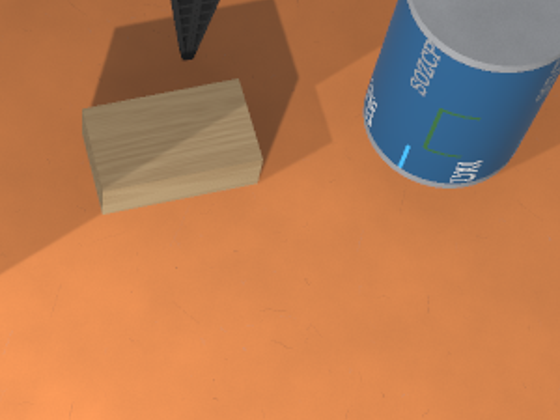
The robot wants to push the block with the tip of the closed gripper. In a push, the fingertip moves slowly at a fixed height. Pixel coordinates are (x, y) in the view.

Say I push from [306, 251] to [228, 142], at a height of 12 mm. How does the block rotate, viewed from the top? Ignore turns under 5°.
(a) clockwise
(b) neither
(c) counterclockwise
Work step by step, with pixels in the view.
In the view, it goes mostly up.
The center of mass is at [170, 146].
The push's line passes right of the center of mass.
Pushing up, right of the center of mass, turns it counterclockwise.
Answer: c
